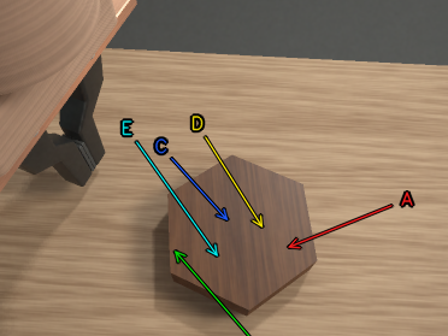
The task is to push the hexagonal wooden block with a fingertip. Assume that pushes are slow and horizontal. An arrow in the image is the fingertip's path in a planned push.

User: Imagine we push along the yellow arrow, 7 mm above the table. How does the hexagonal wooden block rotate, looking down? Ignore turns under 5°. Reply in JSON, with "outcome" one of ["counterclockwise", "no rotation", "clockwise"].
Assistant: {"outcome": "clockwise"}
